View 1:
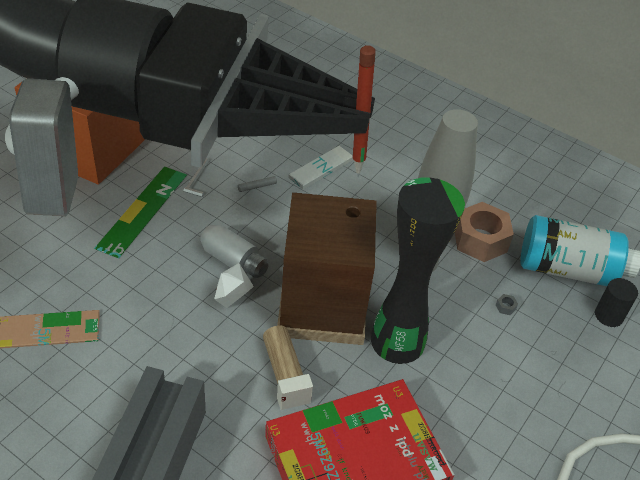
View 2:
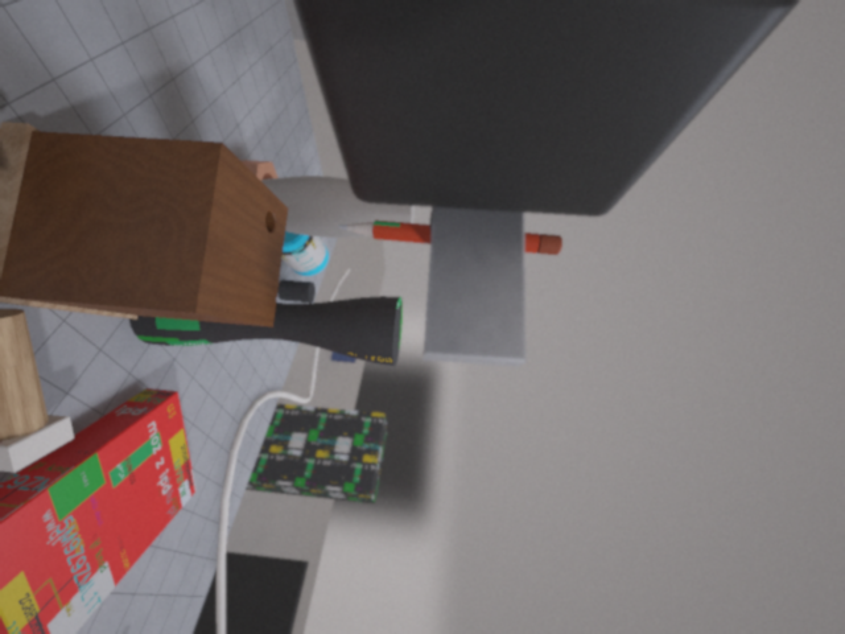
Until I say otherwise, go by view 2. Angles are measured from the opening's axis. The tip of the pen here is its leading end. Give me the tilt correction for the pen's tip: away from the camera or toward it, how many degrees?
Toward the camera, 3°
